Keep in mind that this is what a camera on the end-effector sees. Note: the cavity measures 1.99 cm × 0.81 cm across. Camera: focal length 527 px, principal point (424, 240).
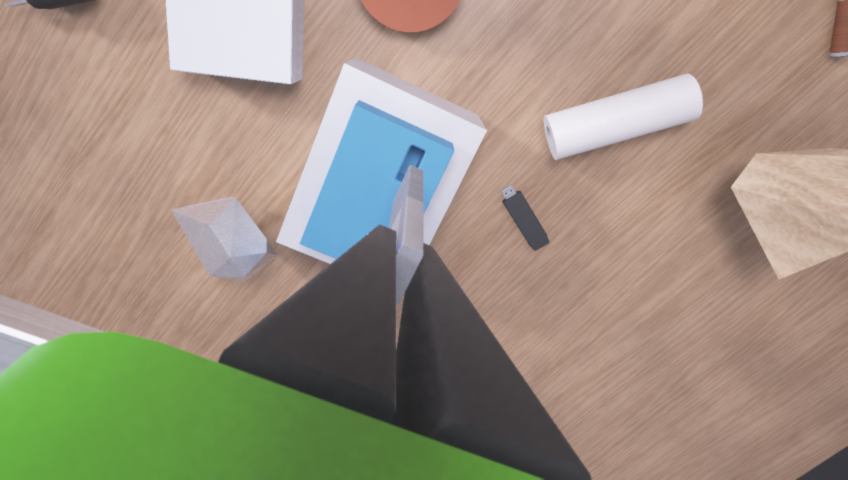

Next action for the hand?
It's lined up and straight, so push it straight in.
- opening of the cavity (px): (410, 165)
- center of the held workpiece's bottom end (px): (408, 186)
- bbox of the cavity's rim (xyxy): [395, 144, 426, 186]
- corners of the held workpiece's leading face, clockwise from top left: (409, 164), (424, 170), (406, 207), (392, 201)
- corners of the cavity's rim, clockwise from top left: (411, 144), (426, 151), (409, 186), (395, 180)
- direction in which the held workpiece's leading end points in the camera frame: [0.00, -0.38, 0.92]
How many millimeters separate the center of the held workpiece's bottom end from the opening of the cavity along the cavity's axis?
Hard to tell when looking along the axis: about 32 to 60 mm. A look from the side would settle it.
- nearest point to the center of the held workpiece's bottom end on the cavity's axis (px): (408, 186)
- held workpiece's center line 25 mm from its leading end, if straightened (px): (406, 204)
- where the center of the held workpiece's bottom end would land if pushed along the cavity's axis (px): (410, 165)
